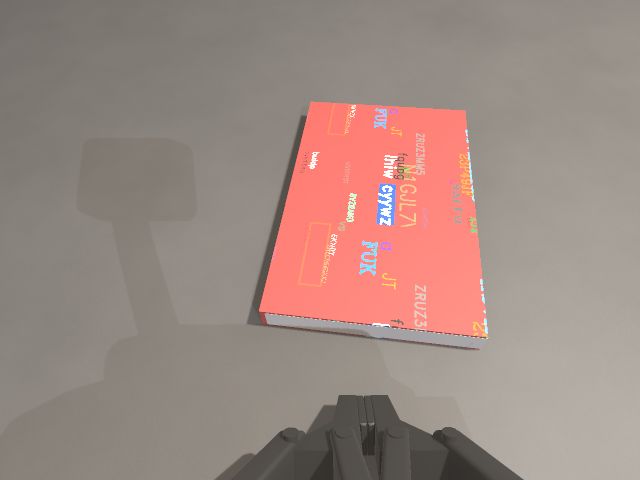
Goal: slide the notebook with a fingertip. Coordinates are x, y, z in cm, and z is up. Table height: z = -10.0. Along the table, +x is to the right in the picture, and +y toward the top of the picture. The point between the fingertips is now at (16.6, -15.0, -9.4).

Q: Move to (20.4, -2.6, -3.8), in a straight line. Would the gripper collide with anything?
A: No
